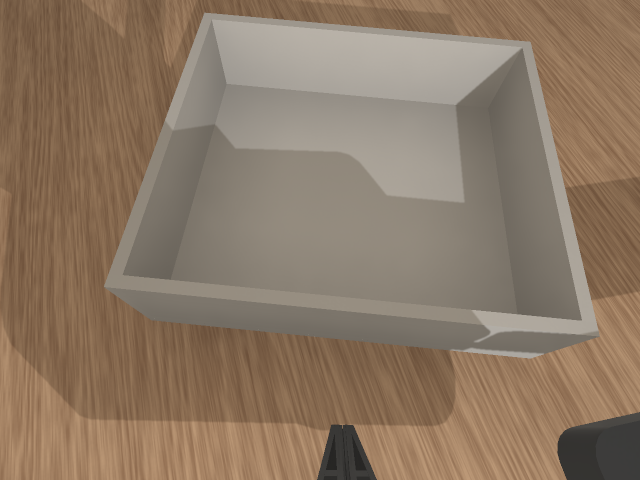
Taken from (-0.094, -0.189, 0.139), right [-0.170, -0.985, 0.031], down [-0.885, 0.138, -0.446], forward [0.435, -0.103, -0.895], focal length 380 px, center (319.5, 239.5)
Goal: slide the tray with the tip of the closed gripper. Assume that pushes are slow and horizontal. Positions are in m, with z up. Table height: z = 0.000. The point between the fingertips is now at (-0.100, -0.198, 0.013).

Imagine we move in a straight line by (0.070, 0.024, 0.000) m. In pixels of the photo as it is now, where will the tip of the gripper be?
(240, 245)

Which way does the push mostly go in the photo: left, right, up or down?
up

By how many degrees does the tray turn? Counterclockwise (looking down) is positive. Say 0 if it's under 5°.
-20
